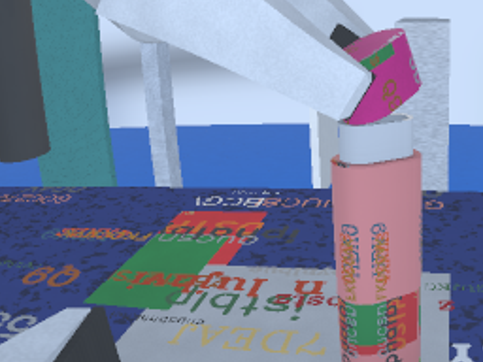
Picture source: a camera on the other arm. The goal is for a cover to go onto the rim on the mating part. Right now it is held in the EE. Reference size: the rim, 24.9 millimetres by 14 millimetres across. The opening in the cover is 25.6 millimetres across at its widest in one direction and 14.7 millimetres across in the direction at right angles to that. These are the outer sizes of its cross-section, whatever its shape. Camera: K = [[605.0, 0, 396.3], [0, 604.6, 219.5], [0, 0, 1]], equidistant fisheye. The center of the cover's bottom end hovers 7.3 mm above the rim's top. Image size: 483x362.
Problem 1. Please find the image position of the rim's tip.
(376,119)
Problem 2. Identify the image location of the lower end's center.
(383,102)
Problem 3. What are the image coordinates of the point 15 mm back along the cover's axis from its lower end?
(367,56)
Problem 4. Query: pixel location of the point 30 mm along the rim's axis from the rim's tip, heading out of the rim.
(374,24)
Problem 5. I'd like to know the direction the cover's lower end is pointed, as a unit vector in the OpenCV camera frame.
[0.31, 0.80, 0.52]
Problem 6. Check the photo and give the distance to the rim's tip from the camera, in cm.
19.3 cm
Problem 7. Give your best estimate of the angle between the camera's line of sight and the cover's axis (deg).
70°
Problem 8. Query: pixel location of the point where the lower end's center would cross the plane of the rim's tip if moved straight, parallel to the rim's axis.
(383,125)
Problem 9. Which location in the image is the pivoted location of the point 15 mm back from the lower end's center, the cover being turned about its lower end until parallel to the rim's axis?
(382,52)
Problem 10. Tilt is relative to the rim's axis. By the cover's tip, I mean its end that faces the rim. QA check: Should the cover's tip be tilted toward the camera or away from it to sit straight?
The tip should be tilted 11° toward the camera.
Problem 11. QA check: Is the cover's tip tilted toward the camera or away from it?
The tip is tilted 11° away from the camera.
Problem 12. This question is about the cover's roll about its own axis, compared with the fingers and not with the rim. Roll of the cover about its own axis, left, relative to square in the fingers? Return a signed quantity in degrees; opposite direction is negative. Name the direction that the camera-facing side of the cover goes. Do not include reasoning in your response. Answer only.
23
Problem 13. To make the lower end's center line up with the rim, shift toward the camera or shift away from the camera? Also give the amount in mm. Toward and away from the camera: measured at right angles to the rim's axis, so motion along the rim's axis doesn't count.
Unclear from this view: somewhere between 3.0 mm away and 16.0 mm away. A closer look or another angle would help.
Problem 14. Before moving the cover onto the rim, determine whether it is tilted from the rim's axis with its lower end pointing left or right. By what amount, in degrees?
right, 18°
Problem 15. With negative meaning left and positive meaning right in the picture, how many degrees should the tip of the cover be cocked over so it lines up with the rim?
-18°
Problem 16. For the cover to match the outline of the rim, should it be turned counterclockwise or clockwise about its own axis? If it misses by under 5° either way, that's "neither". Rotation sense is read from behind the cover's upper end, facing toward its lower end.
clockwise
